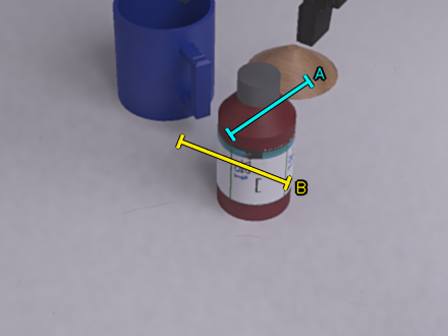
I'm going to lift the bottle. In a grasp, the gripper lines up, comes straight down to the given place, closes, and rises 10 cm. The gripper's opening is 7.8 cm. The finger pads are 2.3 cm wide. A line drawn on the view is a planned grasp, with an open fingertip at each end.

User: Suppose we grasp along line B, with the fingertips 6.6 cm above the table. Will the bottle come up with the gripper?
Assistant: No
